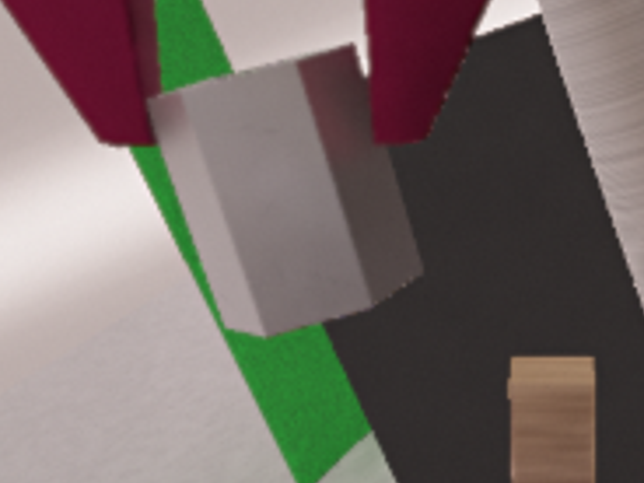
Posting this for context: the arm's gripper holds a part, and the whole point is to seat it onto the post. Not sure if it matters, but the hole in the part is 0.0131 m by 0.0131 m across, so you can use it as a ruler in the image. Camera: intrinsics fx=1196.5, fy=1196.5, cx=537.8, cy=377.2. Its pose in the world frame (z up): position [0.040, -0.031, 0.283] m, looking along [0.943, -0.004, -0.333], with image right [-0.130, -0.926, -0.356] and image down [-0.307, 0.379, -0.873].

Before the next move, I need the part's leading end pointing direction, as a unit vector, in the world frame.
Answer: [-0.01, 0.11, -0.99]
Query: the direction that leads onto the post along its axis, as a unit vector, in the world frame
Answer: [0.01, 0.34, -0.94]
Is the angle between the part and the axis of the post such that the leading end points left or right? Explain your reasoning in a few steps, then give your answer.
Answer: Leading end at (325, 300)
30 mm back along its center line: (260, 104)
If it were straight, that would be at (310, 97)
The difference has a component of 50.6 px left
At about 7.11 px/mm, that's 50.6 / 7.11 = 7.1 mm
Its back end leans asin(7.1 / 30) = 14° that way, so its leading end points right
Answer: right
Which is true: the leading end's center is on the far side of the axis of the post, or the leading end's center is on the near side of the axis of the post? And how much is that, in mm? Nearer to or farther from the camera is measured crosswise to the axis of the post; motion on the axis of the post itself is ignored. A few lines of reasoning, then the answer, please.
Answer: Leading end at (325, 300), post at (552, 369)
Gap along the axis ≈ 11.1 mm
Pushed straight on, it lands at (330, 370)
Its miss has a component of 8.2 px to the far side
Scale that way ≈ 2.06 px/mm
Offset = 8.2 / 2.06 = 4.0 mm
Answer: far side, 4.0 mm
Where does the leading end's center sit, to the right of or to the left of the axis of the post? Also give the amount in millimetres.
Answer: left, 33.9 mm
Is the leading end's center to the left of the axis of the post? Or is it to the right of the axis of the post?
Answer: left
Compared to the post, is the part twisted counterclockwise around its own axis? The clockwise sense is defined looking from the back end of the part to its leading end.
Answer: yes
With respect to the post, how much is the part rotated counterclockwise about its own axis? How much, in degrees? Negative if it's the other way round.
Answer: 7
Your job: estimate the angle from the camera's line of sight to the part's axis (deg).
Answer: 78 degrees
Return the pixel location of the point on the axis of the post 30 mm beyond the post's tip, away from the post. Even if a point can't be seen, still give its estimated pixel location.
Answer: (550, 173)
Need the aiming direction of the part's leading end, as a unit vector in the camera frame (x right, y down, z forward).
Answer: [0.25, 0.91, 0.32]
